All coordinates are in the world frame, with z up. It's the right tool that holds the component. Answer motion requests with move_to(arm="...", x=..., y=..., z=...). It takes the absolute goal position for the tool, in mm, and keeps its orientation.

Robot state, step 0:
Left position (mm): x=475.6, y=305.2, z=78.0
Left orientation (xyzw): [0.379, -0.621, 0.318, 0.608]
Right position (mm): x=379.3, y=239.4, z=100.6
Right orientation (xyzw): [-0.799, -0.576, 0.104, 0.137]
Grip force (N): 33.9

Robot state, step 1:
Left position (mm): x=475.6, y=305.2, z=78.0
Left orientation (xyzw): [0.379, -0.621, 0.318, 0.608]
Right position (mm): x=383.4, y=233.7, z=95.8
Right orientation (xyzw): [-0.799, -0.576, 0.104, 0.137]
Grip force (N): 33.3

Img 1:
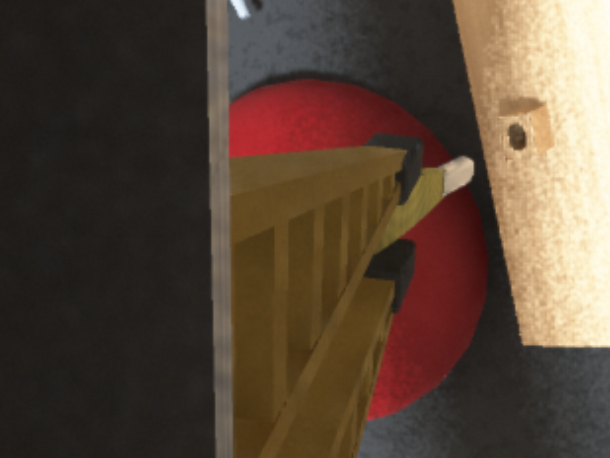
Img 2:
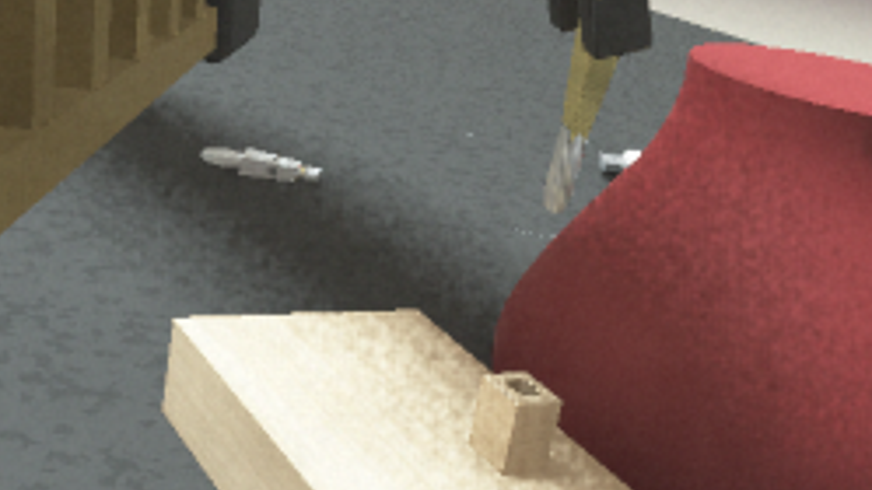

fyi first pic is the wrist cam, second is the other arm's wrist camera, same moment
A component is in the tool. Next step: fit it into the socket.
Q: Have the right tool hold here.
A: move_to(arm="right", x=383.4, y=233.7, z=95.8)
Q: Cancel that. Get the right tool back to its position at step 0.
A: move_to(arm="right", x=379.3, y=239.4, z=100.6)
